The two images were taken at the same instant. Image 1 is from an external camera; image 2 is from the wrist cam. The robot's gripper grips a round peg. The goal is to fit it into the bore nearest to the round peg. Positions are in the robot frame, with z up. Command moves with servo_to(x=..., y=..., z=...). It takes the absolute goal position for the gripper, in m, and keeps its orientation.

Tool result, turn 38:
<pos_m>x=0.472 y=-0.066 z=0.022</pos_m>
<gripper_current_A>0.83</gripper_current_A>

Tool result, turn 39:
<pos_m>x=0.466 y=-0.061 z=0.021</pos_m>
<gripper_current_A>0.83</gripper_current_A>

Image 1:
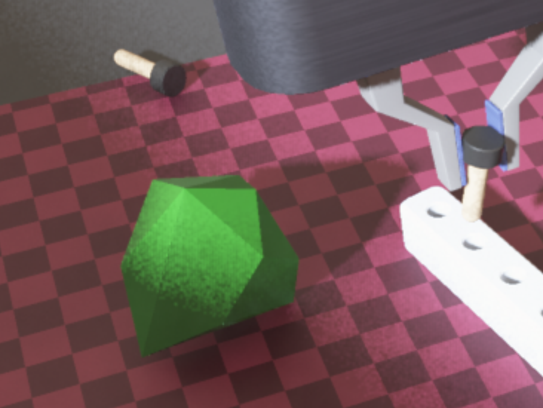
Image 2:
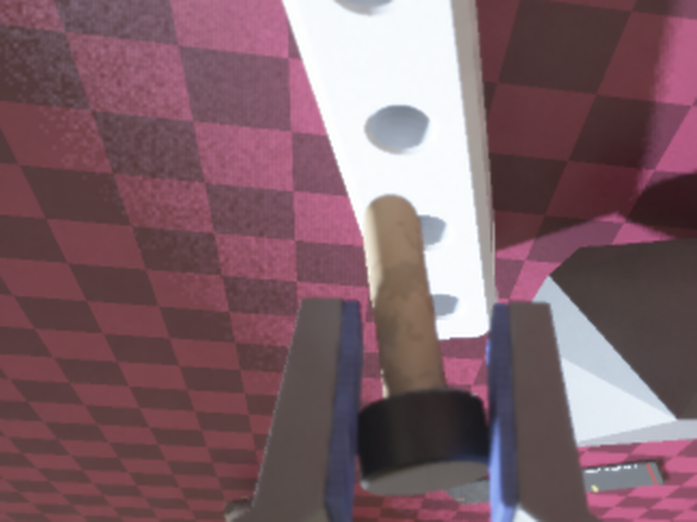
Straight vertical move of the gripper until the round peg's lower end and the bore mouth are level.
servo_to(x=0.466, y=-0.061, z=0.010)
